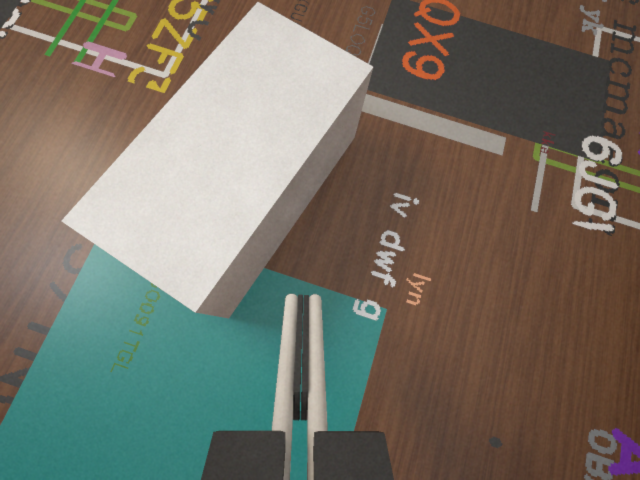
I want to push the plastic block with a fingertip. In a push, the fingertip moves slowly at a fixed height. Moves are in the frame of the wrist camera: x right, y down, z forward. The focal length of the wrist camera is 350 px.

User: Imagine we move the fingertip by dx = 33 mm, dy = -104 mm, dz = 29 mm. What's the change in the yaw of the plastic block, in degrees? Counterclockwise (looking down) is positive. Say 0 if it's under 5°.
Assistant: 0

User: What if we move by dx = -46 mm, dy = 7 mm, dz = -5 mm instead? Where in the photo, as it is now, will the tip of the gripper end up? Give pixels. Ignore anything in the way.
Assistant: (168, 330)

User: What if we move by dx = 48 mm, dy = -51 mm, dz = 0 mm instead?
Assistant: (437, 163)

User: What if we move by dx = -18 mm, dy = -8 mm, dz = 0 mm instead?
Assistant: (251, 285)

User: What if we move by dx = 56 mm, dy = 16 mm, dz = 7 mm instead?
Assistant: (452, 346)

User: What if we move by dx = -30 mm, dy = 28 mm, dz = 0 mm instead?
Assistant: (217, 387)

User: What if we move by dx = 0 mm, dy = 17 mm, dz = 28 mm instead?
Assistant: (306, 333)

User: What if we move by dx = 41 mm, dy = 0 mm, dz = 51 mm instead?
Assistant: (389, 287)

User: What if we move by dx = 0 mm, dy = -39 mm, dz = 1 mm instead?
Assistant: (303, 196)
